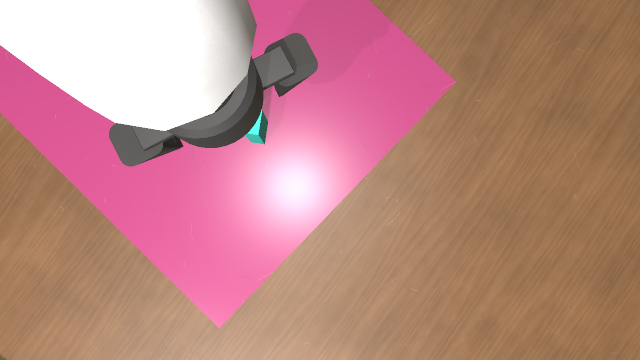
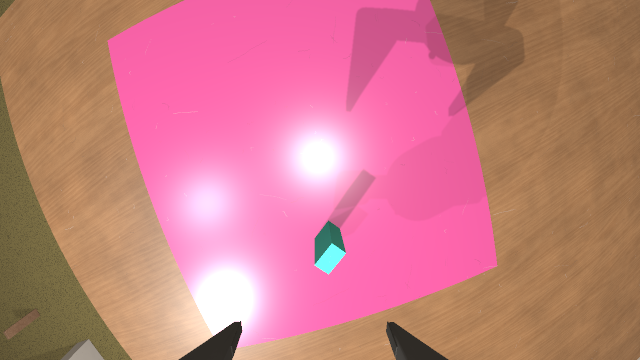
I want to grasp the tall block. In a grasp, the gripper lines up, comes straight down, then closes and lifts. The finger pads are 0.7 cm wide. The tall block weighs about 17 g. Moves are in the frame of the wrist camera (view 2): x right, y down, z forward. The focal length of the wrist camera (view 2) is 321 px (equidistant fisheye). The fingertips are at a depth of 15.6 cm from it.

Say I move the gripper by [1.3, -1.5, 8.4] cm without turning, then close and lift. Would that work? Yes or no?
Yes
